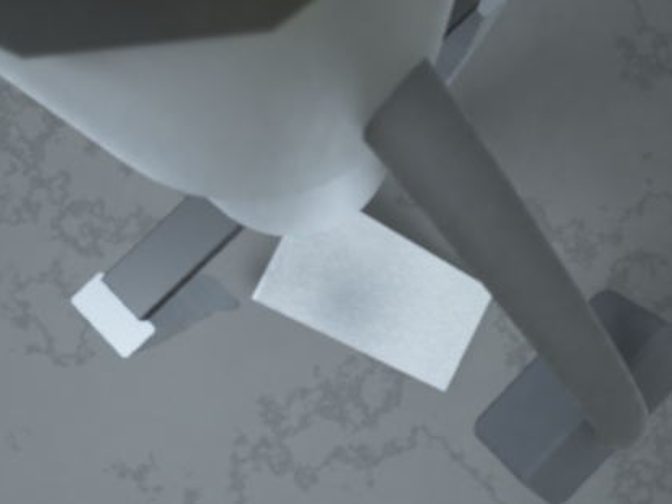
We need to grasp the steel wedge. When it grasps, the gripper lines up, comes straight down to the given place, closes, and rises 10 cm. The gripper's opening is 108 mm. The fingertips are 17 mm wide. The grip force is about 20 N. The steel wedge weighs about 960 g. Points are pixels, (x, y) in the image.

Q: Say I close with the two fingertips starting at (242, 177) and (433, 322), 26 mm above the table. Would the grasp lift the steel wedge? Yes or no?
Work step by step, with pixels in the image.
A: Way in: clear.
The fingers overlap it by 18 mm from their tips.
They meet a corner or a slope.
That's too steep for friction to hold.
Answer: No
